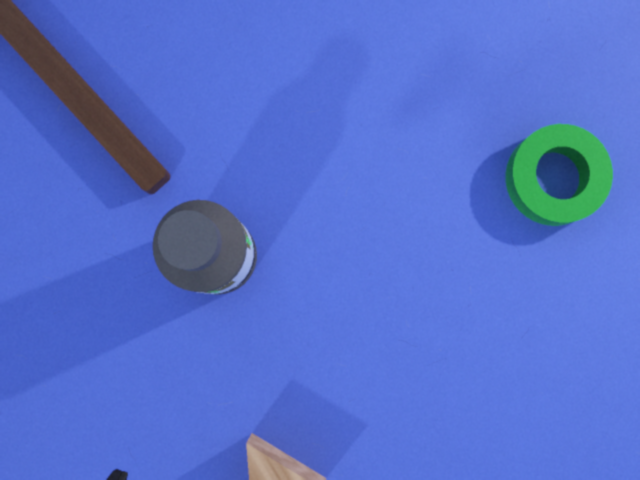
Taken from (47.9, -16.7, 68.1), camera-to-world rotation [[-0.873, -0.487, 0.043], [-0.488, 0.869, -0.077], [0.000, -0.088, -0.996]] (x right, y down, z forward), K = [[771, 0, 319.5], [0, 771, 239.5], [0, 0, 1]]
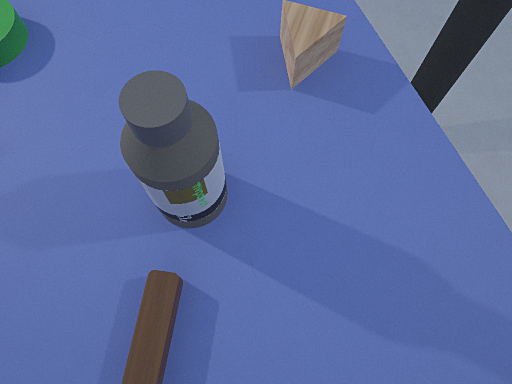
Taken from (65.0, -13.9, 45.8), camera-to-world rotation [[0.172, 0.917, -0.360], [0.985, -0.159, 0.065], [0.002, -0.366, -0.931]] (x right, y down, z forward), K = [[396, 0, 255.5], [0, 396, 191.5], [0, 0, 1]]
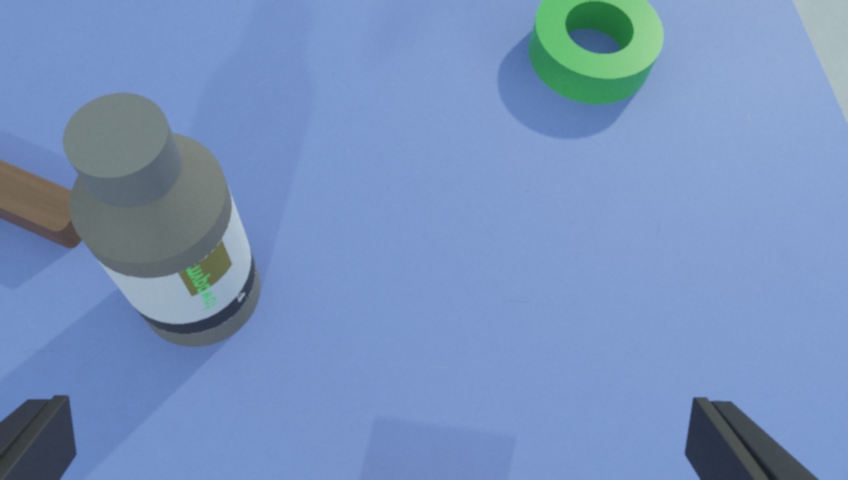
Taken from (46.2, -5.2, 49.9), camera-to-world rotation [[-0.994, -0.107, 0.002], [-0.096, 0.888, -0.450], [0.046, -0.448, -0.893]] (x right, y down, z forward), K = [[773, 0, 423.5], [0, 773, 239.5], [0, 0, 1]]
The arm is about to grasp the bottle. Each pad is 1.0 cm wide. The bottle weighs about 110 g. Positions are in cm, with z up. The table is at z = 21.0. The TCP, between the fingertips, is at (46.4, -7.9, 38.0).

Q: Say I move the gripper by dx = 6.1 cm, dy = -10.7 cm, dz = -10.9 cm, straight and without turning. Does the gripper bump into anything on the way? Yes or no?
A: Yes

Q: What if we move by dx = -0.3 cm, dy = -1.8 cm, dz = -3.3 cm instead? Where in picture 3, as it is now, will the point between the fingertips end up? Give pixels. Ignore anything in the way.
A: (413, 373)

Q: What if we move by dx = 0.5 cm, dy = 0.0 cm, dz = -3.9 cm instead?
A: (360, 468)

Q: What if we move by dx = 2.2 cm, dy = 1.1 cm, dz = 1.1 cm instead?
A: (215, 467)
